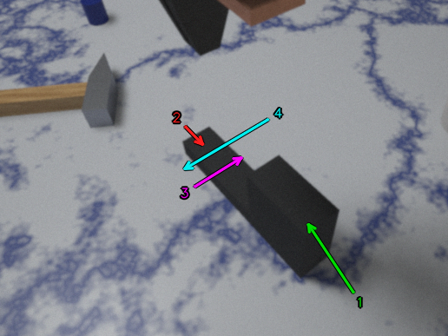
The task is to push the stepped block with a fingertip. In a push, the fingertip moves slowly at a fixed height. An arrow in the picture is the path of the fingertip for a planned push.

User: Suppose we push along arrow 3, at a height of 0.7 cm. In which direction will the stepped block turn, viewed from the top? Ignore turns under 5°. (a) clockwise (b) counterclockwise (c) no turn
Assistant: a
